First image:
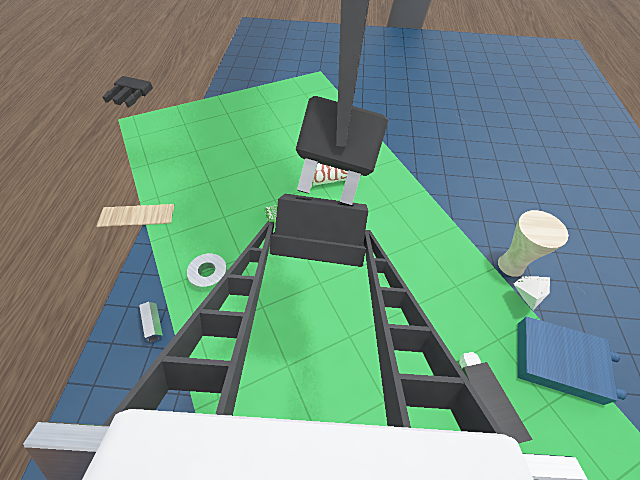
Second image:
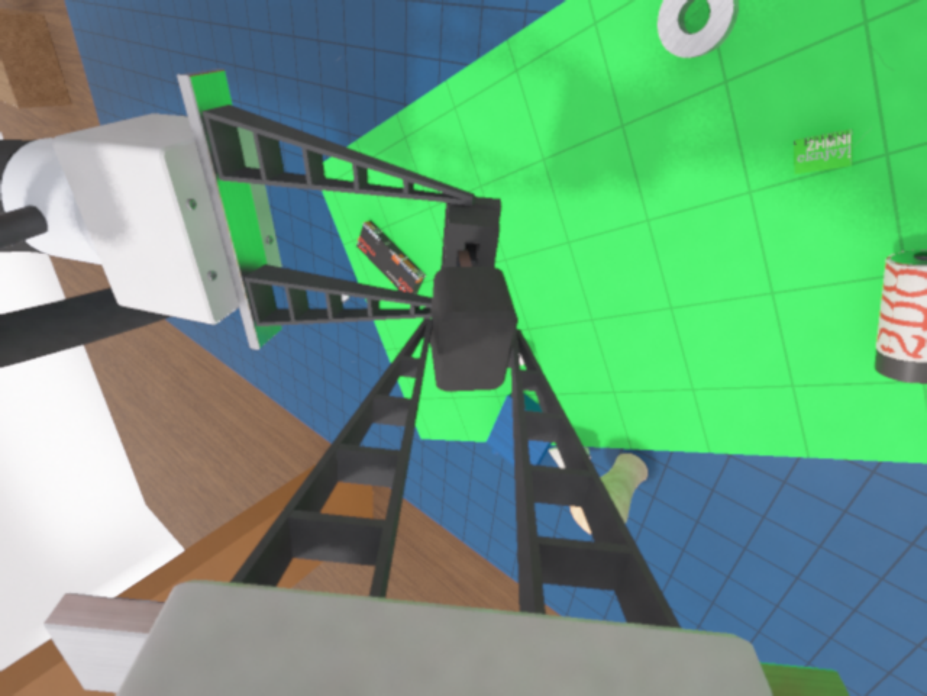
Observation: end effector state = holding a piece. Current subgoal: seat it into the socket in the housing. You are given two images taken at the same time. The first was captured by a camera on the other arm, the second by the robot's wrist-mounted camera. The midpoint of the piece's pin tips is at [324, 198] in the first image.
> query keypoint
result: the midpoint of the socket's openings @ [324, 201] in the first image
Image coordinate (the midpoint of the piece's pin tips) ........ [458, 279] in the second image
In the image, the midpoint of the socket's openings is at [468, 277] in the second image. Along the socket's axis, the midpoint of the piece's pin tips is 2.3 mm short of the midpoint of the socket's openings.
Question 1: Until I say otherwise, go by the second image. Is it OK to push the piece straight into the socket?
No. Swing the piece's tail end 7.9° to the left and 9.0° nearer to the camera, pivoting on its tip. Move the piece 3.8 mm to the right. Then push it straight in.

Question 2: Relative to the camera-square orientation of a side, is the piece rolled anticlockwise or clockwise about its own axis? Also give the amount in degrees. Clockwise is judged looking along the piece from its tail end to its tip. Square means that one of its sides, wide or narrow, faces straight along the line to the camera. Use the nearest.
clockwise, 14.9°

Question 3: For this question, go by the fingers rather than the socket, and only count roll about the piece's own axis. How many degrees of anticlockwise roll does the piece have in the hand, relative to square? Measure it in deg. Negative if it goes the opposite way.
-0.1
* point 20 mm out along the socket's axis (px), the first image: [329, 162]
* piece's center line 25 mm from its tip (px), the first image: [338, 149]
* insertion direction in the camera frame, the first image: [-0.12, 0.96, 0.26]
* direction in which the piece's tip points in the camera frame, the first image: [-0.27, 0.96, 0.12]
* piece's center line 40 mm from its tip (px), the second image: [474, 349]
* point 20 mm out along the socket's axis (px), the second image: [468, 303]
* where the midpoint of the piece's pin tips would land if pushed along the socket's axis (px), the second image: [459, 276]
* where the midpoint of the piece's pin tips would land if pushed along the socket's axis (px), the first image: [323, 202]
